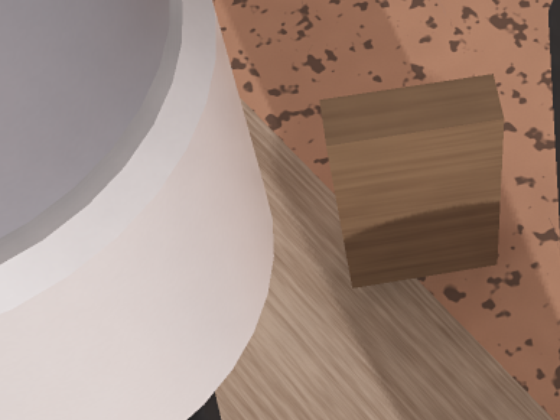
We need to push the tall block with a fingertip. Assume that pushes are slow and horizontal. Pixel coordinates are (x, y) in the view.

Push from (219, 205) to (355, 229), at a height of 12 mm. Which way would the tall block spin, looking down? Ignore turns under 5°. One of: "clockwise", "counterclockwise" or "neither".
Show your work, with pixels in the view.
In the view, it goes mostly right.
The center of mass is at (416, 190). Projected to the push's height, it's at (420, 240).
The push's line passes through the center of mass.
Pushing right, through the center of mass, slides it with almost no turn.
Answer: neither
